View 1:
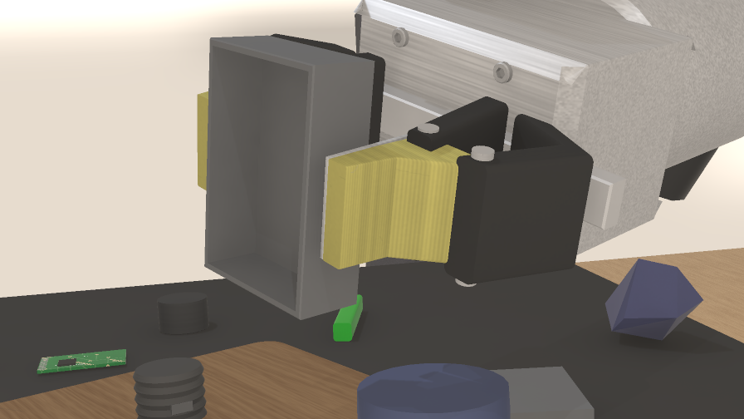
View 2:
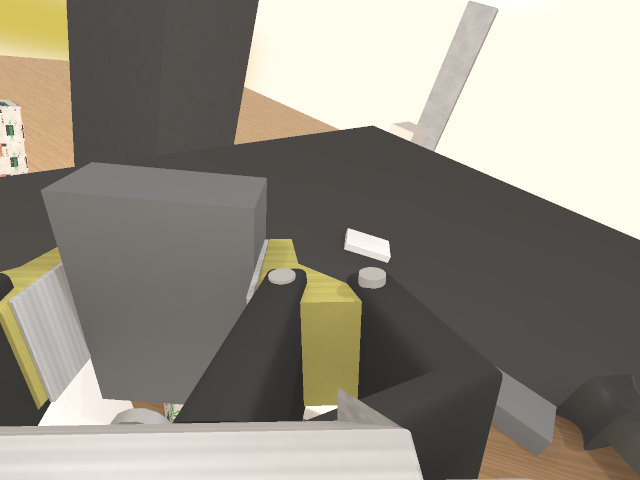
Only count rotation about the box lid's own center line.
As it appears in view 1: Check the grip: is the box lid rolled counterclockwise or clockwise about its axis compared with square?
Counterclockwise

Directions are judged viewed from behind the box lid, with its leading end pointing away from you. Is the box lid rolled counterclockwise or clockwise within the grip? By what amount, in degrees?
Clockwise, 6°
